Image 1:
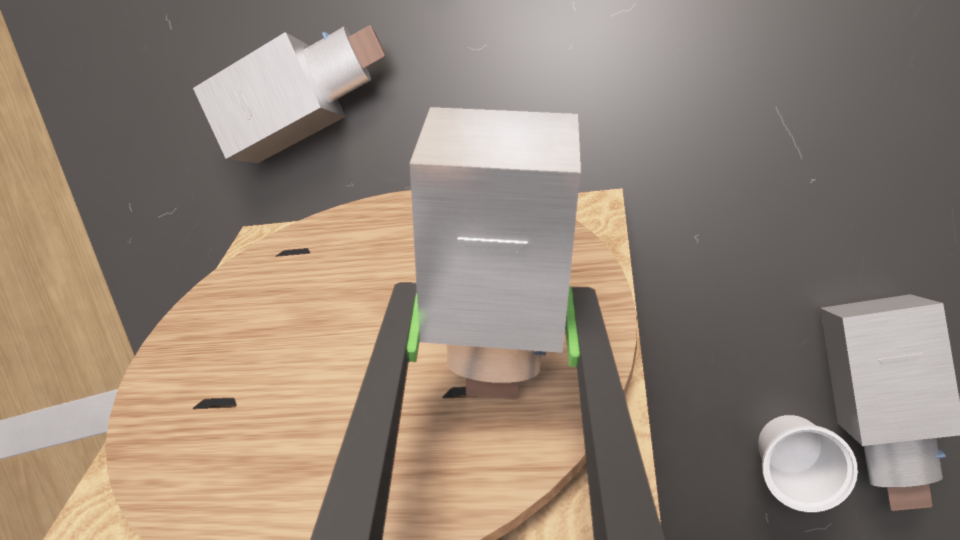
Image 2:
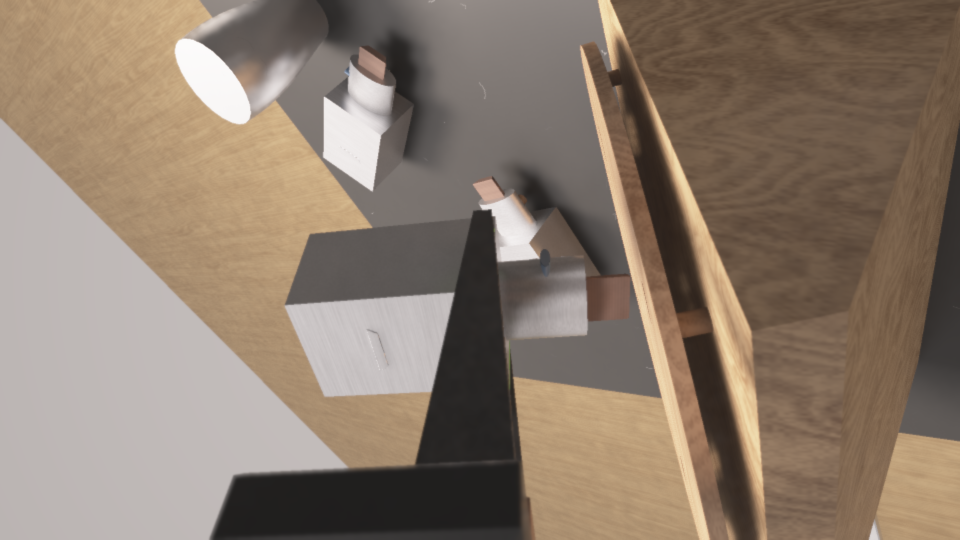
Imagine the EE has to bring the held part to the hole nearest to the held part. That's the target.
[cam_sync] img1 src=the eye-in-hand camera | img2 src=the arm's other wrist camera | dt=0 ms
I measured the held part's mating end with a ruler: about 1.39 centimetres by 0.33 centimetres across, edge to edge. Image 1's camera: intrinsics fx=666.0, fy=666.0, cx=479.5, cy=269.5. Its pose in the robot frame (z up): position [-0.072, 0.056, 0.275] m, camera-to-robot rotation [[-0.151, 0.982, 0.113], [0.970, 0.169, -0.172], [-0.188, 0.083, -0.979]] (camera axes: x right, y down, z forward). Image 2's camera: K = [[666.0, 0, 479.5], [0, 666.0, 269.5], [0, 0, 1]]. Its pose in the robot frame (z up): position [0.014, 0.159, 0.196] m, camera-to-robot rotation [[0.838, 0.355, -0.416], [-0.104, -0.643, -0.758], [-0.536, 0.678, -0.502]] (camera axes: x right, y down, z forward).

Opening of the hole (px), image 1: (468, 392)
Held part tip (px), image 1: (492, 393)
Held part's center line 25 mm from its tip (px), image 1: (494, 324)
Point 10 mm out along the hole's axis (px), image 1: (461, 367)
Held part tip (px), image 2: (628, 293)
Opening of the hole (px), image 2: (646, 300)
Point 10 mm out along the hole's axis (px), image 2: (605, 310)
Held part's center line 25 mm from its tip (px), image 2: (521, 301)
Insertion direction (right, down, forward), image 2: [0.95, -0.24, -0.20]
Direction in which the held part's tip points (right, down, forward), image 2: [0.99, -0.08, -0.10]
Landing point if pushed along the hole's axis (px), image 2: (644, 289)
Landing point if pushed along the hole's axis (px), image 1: (494, 402)
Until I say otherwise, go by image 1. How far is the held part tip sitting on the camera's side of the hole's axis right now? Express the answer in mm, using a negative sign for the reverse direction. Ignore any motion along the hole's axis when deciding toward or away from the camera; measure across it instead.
6
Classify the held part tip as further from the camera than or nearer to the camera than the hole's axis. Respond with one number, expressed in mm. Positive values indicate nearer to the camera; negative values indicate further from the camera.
6
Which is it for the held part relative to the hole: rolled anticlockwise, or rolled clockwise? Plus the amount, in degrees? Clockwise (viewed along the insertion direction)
1 degree anticlockwise
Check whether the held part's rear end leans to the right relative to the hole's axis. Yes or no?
Yes
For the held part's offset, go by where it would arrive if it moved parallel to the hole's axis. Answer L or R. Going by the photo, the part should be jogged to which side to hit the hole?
L
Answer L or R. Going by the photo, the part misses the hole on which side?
R
